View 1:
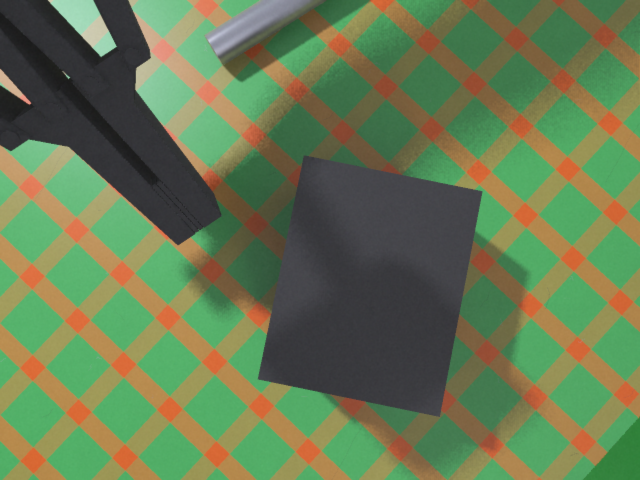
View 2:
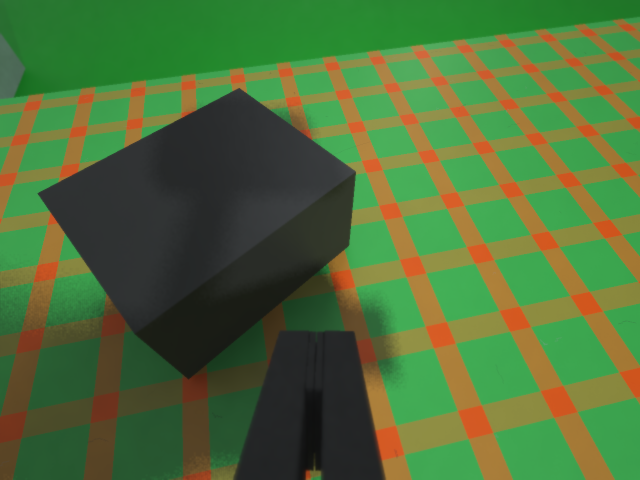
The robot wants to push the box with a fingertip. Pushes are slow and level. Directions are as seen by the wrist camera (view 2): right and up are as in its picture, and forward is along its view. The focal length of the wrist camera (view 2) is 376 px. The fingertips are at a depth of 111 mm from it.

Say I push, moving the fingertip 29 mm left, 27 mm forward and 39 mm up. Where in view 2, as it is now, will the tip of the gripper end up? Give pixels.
(238, 235)

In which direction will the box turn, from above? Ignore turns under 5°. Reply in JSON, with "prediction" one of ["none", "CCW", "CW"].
{"prediction": "none"}
